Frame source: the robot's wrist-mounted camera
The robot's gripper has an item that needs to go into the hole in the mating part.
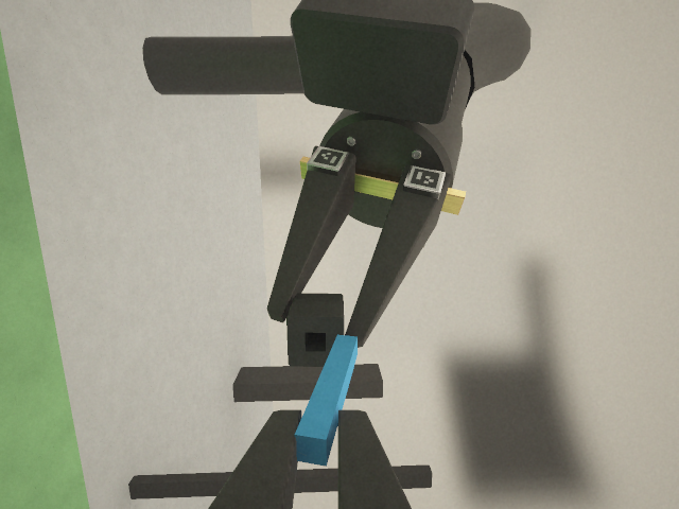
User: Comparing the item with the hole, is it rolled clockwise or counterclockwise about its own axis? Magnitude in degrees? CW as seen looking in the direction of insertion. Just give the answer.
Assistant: 0°

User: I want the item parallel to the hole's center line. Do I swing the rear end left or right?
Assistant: right

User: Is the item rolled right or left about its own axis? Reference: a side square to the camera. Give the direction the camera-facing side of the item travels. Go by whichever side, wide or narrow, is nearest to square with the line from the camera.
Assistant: left

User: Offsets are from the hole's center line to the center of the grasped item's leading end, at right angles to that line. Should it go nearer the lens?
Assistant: No

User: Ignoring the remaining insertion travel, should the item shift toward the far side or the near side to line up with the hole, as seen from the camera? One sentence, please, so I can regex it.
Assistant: It should shift toward the far side.
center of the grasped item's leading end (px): x=347, y=344
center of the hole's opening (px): x=315, y=342
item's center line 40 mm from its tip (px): x=318, y=428
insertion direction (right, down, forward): [0.00, -0.25, 0.97]
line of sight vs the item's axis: 31°
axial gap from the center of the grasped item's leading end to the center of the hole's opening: 2.3 mm
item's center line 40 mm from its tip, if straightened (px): x=351, y=429
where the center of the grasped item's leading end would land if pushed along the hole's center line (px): x=347, y=341
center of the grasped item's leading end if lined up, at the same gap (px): x=315, y=345
